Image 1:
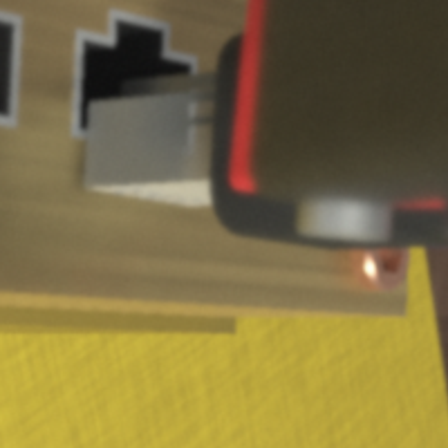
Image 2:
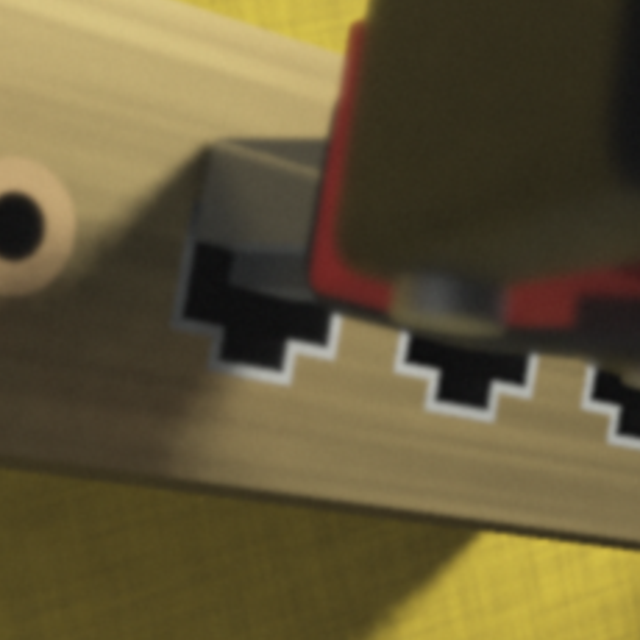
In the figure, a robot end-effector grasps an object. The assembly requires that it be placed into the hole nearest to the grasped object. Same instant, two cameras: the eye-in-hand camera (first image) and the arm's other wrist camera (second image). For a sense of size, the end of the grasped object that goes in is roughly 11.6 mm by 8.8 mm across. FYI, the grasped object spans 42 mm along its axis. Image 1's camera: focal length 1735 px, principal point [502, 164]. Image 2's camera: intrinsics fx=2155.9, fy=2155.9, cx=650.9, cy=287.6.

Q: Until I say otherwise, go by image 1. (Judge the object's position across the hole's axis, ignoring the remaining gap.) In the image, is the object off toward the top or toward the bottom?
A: Bottom
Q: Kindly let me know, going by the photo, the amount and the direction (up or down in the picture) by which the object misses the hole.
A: Down, 4.8 mm
